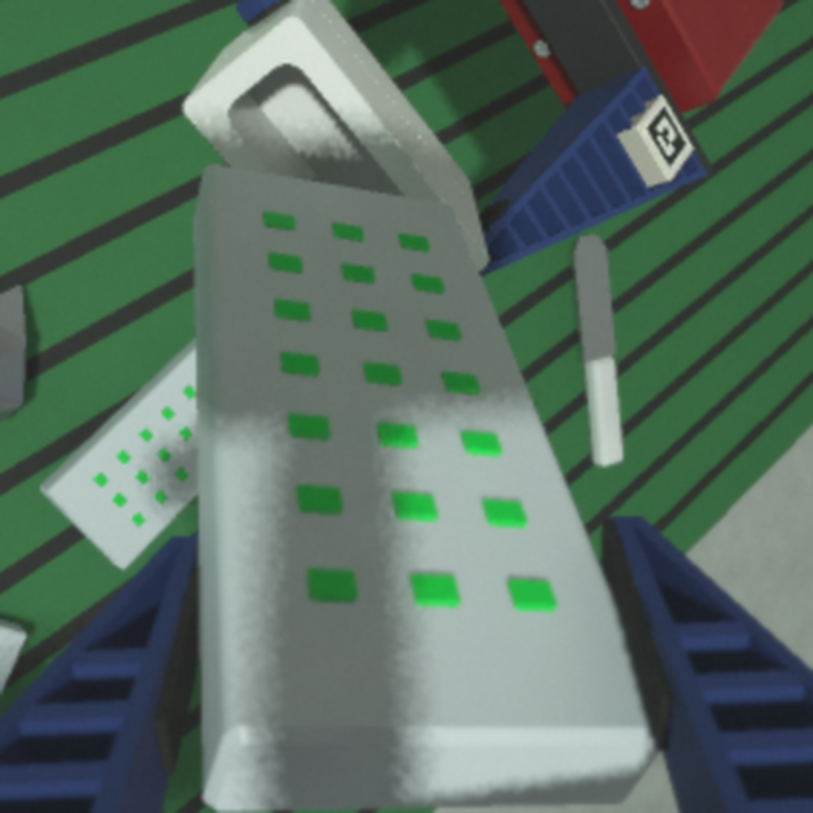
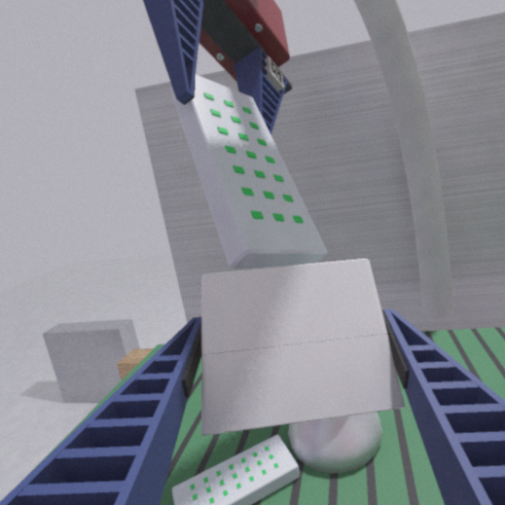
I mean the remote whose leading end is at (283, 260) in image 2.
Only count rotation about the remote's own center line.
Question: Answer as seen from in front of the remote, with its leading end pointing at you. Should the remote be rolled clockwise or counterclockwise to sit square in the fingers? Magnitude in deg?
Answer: clockwise, 19°
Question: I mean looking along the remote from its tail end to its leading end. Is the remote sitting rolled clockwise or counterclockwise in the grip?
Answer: clockwise
